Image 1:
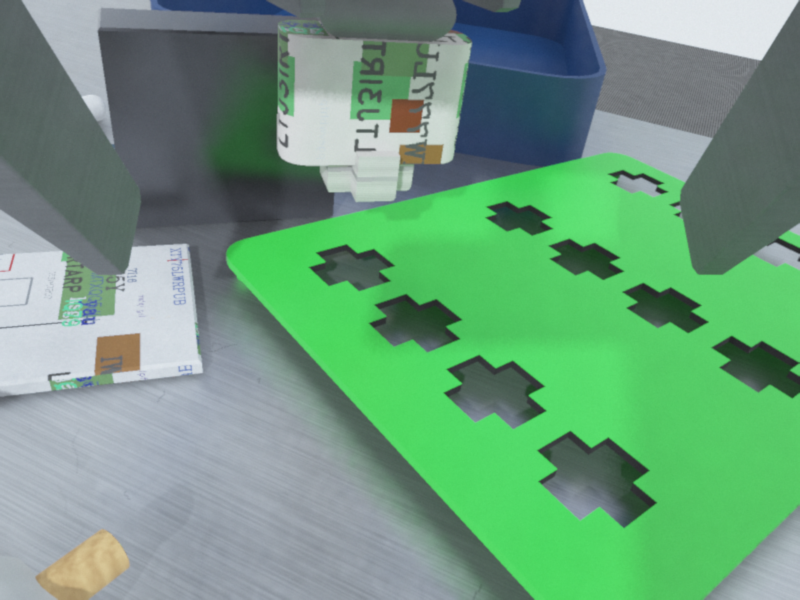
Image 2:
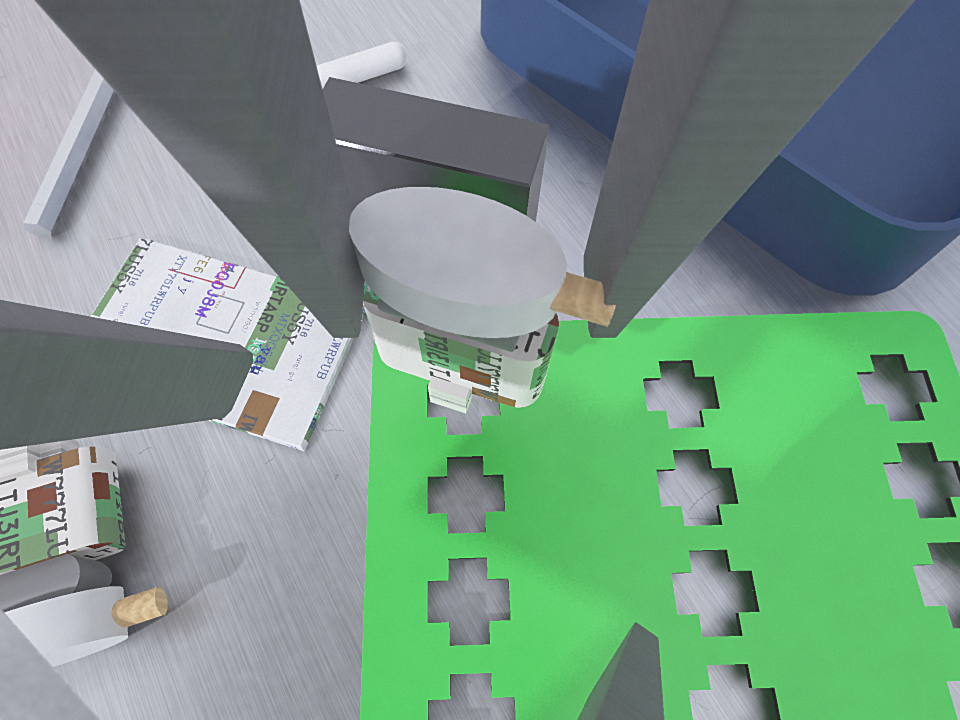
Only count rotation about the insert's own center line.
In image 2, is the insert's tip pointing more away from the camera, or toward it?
away
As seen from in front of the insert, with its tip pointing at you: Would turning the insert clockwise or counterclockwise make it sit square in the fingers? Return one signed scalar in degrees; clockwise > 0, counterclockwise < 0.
+19
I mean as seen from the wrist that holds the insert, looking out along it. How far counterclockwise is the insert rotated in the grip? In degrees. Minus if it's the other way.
-19
